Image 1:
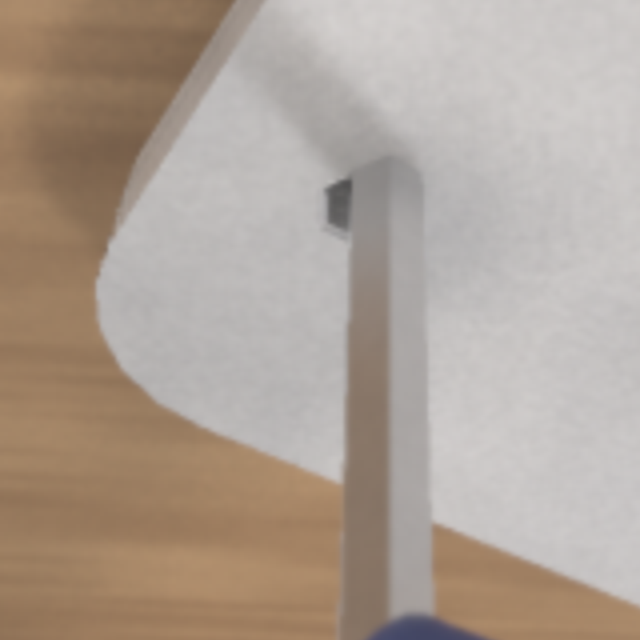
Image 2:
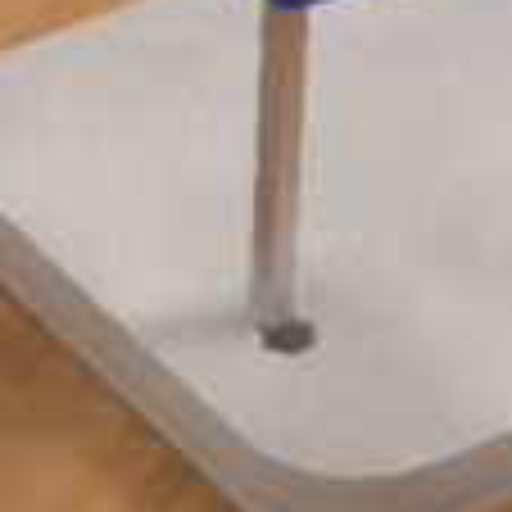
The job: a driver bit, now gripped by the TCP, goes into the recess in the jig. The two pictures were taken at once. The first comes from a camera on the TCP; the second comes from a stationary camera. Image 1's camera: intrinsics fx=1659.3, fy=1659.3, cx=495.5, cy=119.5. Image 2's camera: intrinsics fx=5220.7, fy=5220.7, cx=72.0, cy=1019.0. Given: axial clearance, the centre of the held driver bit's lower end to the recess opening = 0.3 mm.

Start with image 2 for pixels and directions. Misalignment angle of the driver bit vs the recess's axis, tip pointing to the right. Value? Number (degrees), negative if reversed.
-2
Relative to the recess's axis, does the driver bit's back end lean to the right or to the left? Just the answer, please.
right
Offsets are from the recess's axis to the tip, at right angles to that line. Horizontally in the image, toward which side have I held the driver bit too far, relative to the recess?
The left.
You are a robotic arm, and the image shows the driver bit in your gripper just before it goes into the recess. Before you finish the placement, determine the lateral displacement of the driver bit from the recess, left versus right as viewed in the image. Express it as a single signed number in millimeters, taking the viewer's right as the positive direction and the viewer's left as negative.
-1.6 mm
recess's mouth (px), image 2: [288, 334]
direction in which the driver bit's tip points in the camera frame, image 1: [-0.05, -0.61, 0.79]
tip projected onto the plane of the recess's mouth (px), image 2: [271, 319]
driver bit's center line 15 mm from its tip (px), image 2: [277, 174]
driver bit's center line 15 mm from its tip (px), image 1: [386, 371]
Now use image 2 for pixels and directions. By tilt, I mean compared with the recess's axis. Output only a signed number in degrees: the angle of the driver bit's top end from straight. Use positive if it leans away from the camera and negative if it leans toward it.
4
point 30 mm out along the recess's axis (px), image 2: [291, 55]
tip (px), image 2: [271, 317]
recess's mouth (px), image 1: [364, 210]
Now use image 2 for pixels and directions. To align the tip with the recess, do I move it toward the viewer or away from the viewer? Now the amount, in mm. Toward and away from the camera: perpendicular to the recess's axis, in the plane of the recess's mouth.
2.2 mm toward
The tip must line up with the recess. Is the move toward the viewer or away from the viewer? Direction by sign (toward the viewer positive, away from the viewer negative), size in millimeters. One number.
2.2
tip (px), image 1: [386, 183]
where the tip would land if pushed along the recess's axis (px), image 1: [386, 180]
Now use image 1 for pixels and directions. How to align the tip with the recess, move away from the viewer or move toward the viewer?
away
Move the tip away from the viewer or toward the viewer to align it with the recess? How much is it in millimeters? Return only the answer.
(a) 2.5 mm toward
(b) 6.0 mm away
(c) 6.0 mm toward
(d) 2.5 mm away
d
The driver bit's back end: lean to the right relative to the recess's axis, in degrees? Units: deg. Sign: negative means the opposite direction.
4
